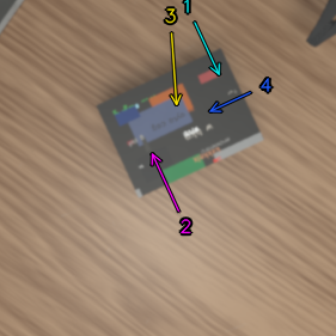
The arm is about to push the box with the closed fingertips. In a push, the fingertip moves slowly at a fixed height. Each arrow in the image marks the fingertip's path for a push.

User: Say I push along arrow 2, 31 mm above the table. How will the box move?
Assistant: It slides, and turns clockwise by about 25° (seen from above).

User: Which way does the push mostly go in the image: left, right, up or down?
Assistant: up

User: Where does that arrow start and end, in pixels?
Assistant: From [178, 211] to [152, 154]
